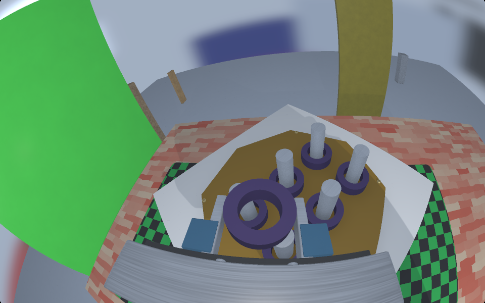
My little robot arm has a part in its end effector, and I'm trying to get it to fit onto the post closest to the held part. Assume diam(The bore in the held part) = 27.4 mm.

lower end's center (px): (259, 217)
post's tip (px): (282, 236)
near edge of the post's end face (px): (285, 247)
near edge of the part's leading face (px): (267, 248)
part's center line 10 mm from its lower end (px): (259, 211)
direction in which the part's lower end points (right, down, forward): [0.06, 0.69, 0.72]
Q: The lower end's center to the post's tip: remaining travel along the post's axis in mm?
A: Can't tell exactly at this size: probably 22 to 37 mm. A closer look would help.
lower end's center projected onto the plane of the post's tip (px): (265, 231)
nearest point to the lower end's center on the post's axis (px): (280, 222)
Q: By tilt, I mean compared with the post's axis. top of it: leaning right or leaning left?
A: right
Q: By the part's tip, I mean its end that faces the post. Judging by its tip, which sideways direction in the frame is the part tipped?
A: Left
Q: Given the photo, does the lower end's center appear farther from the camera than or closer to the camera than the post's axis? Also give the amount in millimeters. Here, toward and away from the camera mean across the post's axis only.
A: farther, 8.1 mm
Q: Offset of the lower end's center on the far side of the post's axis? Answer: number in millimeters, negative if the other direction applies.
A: +8.1
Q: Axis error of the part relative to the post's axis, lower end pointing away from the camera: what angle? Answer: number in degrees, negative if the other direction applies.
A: +4.0
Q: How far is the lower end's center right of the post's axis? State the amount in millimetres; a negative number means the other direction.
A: -12.1
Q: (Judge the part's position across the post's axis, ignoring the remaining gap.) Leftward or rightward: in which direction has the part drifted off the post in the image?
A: Leftward
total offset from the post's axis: 14.6 mm
